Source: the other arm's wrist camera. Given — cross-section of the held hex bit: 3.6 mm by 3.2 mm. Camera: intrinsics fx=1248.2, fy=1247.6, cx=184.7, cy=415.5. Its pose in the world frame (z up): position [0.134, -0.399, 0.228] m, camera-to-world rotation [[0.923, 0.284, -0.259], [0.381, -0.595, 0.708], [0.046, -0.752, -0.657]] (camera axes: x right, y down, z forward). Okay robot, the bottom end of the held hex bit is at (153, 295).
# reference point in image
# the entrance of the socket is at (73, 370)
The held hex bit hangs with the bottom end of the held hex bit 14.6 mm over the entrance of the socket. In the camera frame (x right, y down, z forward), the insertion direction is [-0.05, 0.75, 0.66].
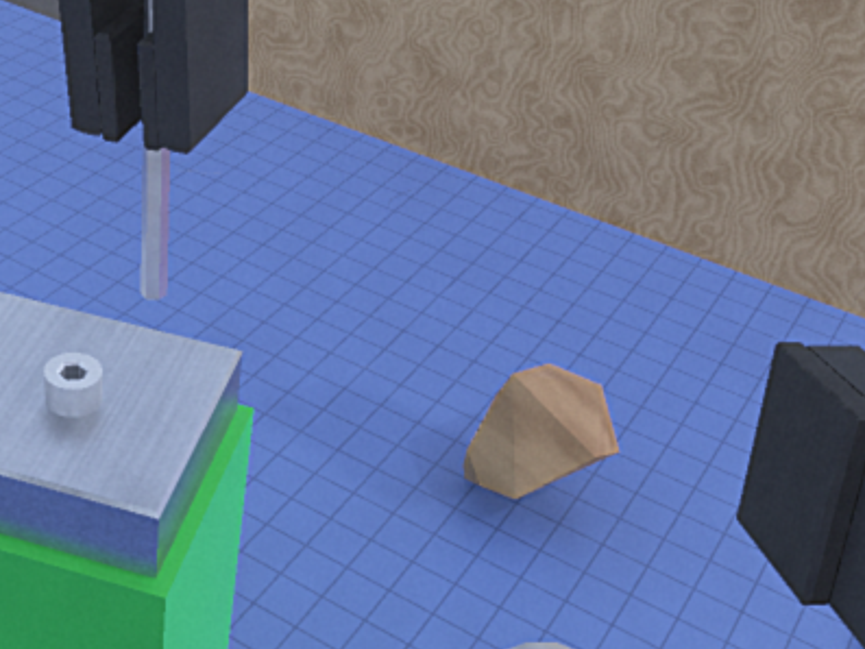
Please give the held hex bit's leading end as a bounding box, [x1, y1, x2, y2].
[141, 290, 166, 300]
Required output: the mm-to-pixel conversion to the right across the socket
6.9
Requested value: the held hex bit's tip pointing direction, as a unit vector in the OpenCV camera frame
[-0.03, 0.87, 0.50]
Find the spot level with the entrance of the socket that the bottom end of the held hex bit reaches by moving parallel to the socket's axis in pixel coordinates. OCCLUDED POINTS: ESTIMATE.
(150, 377)
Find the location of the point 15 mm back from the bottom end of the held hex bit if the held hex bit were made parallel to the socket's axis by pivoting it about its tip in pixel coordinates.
(157, 200)
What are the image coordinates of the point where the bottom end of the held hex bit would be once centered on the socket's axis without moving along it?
(71, 288)
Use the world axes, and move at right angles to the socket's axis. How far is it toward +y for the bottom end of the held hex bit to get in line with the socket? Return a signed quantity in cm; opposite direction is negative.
-0.34
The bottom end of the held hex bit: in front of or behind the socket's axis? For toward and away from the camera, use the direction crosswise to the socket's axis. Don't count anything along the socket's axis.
In front
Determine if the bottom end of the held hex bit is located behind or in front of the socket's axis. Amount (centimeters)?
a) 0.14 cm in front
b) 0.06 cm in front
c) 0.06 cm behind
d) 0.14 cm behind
a
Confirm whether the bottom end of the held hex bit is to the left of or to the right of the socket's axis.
Right
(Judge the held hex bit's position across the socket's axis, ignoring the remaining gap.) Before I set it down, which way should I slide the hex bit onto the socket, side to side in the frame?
Left
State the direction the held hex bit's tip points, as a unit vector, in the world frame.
[0.09, -0.18, -0.98]
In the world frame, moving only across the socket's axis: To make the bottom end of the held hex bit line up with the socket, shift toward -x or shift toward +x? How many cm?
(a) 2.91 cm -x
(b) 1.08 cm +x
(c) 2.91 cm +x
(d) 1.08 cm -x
d
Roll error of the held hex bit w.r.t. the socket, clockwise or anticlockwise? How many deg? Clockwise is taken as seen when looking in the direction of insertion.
Can't tell exactly from this view: somewhere between 22° clockwise and 10° anticlockwise. I'd look again from closer, or from another side.
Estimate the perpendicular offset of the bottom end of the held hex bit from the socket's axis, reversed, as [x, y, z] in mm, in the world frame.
[-10.8, -3.4, 0.0]
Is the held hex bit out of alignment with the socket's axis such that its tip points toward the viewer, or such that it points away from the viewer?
Toward
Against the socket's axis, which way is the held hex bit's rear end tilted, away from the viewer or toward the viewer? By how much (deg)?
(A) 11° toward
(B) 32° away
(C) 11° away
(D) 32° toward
C
